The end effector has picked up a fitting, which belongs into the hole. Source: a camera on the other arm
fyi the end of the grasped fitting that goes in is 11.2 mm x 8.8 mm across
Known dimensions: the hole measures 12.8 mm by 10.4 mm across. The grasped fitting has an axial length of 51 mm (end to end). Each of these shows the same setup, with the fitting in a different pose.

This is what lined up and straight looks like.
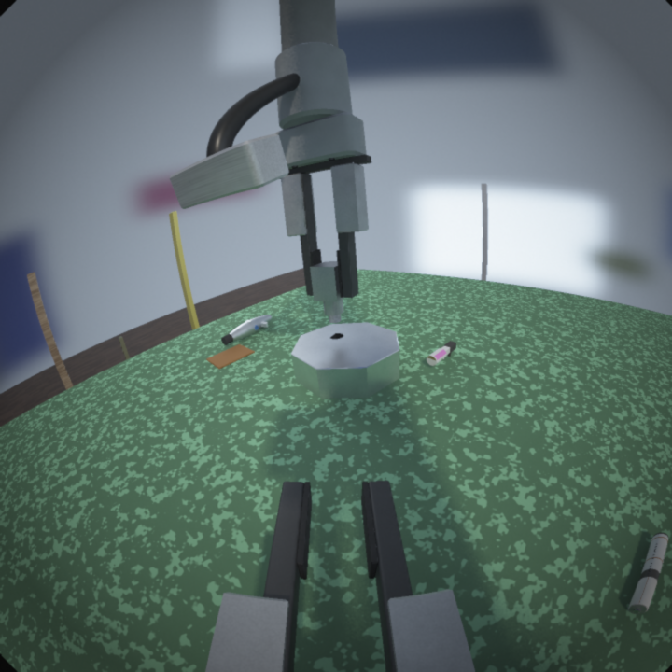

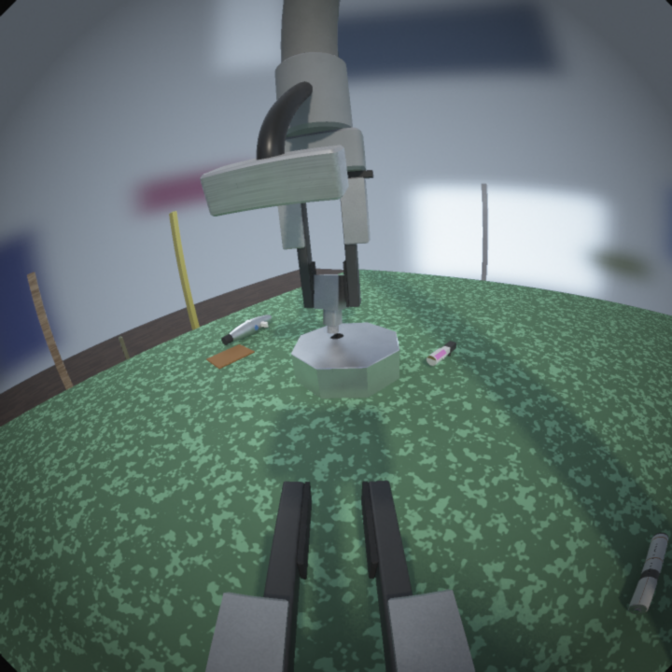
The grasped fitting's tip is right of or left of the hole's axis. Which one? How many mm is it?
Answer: left, 3 mm
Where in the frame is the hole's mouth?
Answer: (336, 336)
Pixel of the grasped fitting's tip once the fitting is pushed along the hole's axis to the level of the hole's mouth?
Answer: (333, 337)

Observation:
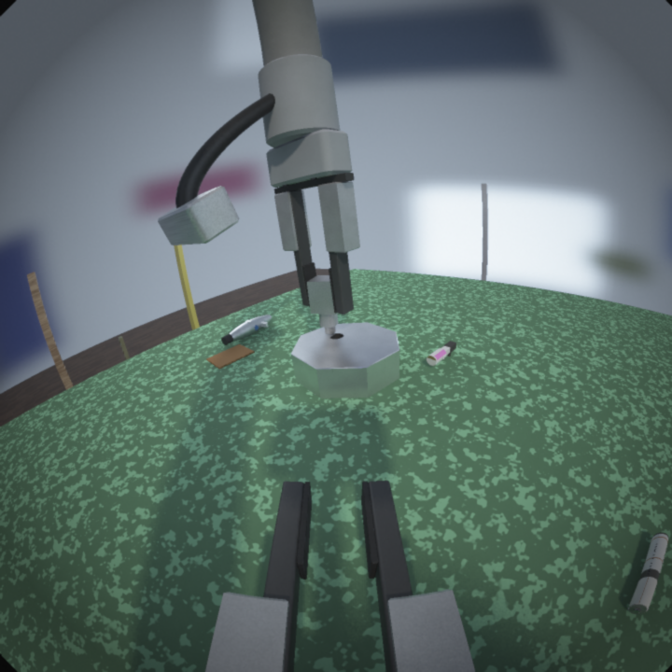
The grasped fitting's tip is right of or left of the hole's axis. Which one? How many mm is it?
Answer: left, 6 mm
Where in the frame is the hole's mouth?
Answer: (336, 336)
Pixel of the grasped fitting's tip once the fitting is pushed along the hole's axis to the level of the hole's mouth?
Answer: (330, 333)

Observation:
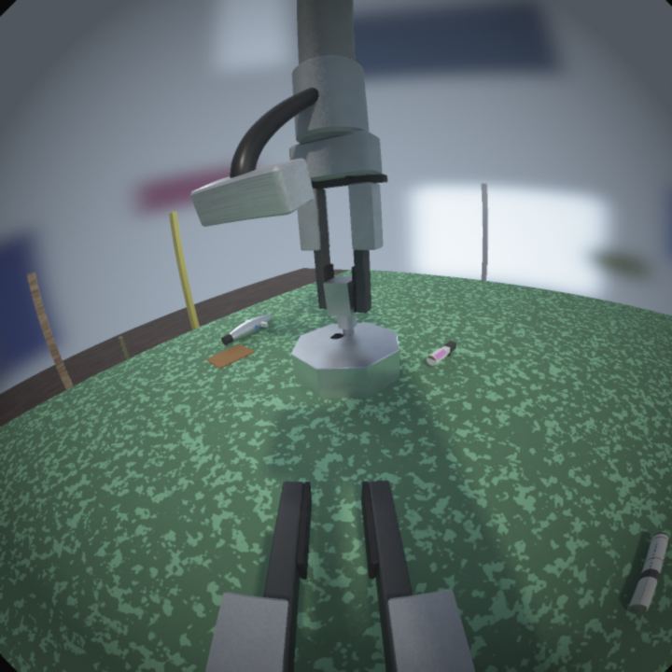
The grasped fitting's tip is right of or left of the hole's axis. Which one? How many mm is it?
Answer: right, 11 mm
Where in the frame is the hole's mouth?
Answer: (336, 336)
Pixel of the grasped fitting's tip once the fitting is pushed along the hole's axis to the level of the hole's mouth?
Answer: (348, 334)
